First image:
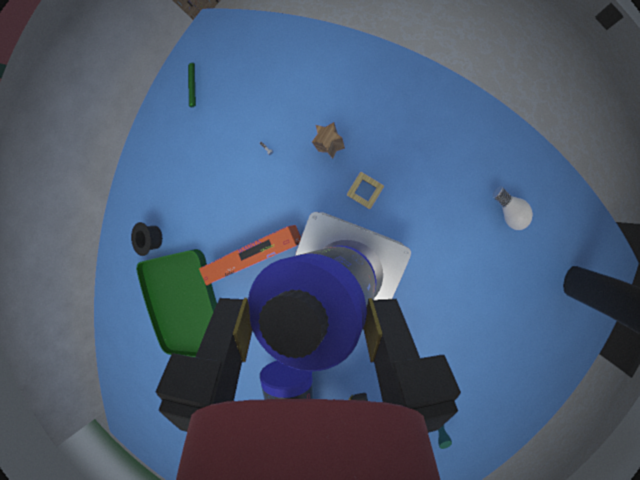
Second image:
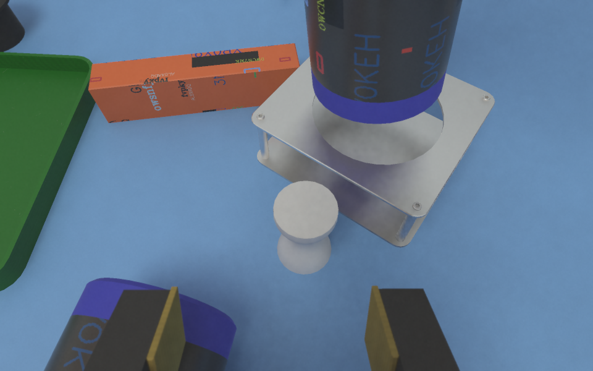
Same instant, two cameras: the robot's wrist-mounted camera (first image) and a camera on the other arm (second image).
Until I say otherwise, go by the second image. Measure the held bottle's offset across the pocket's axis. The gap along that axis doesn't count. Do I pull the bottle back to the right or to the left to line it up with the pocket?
right
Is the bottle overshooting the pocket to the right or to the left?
left
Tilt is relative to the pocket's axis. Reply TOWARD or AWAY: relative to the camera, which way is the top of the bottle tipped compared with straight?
AWAY
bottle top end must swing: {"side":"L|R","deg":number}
{"side":"R","deg":8}
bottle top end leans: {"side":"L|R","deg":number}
{"side":"L","deg":8}
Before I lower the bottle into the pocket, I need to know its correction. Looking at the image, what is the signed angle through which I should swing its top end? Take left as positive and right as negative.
-8°
